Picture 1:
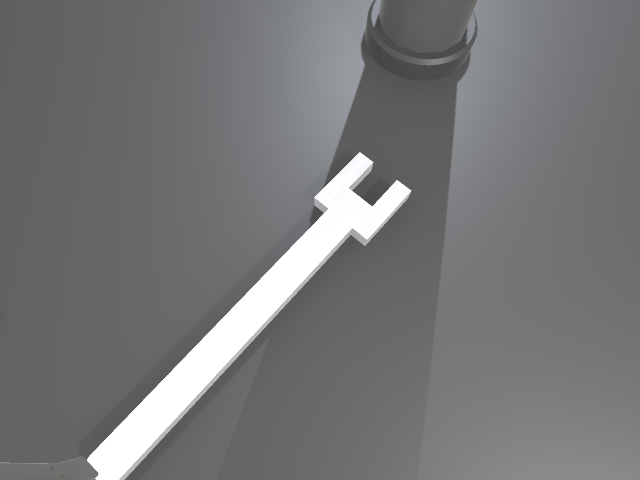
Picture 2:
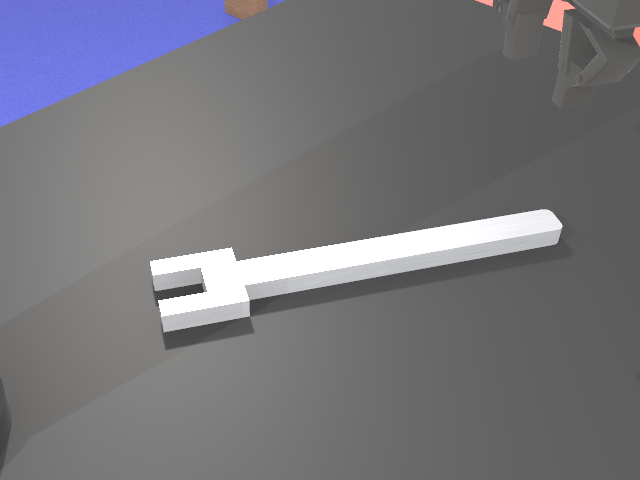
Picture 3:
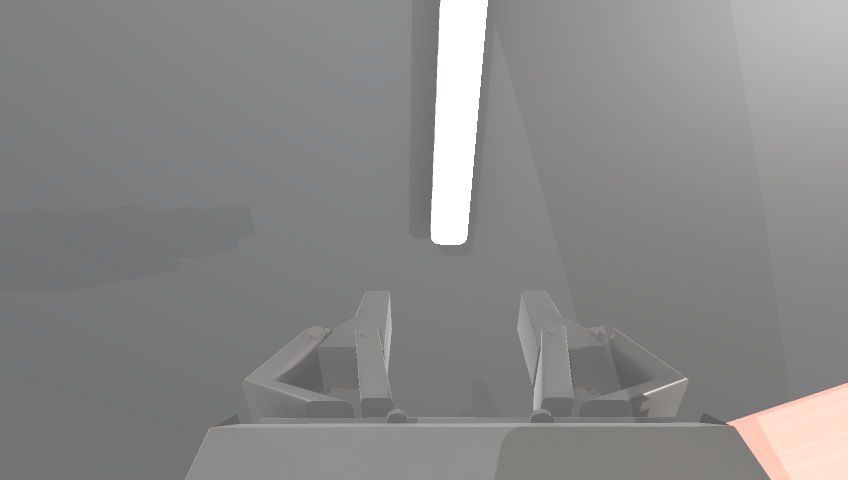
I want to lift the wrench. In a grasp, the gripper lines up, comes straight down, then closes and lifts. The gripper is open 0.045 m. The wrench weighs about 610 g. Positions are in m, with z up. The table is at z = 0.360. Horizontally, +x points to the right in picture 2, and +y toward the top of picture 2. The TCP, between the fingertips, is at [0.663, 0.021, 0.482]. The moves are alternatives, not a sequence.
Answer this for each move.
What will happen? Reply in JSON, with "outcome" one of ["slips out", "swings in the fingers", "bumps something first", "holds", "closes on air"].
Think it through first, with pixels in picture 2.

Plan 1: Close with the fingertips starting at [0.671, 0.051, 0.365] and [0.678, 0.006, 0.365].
Open fingertips: [509, 212] and [534, 257]
Their height above the table: 0.005 m
Way in: clear.
The fingers overlap it by 0.008 m from their tips.
Width at the pads: 0.022 m
Once gripped, the pads press on it about 5° from head-on.
Weight: about 610 g
Center of mass: [349, 261], 0.116 m horizontally from the middle of where it's gripped
That's more twist than the pads can resist.
Answer: {"outcome": "swings in the fingers"}

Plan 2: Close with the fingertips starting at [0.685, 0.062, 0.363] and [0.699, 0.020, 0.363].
Open fingertips: [526, 203] and [561, 245]
Their height above the table: 0.003 m
Way in: clear.
The fingers overlap it by 0.009 m from their tips.
Width at the pads: 0.021 m
Once gripped, the pads press on it head-on.
Weight: about 610 g
Center of mass: [349, 261], 0.135 m horizontally from the middle of where it's gripped
That's more twist than the pads can resist.
Answer: {"outcome": "swings in the fingers"}

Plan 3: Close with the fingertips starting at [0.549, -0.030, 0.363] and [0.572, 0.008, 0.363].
Open fingertips: [325, 295] and [362, 253]
Their height above the table: 0.003 m
Way in: a finger hits the wrench at [377, 237].
Answer: {"outcome": "bumps something first"}

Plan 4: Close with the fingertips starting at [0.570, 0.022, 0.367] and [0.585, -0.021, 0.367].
Open fingertips: [359, 233] and [386, 280]
Their height above the table: 0.007 m
Way in: clear.
The fingers overlap it by 0.006 m from their tips.
Width at the pads: 0.021 m
Once gripped, the pads press on it head-on.
Weight: about 610 g
Center of mass: [349, 261], 0.015 m horizontally from the middle of where it's gripped
The pads can hold that.
Answer: {"outcome": "holds"}

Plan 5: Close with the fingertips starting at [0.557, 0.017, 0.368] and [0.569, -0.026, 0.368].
Open fingertips: [339, 236] and [359, 285]
Their height above the table: 0.008 m
Way in: clear.
The fingers overlap it by 0.005 m from their tips.
Width at the pads: 0.021 m
Once gripped, the pads press on it head-on.
Weight: about 610 g
Center of mass: [349, 261], 0.001 m horizontally from the middle of where it's gripped
The pads can hold that.
Answer: {"outcome": "holds"}
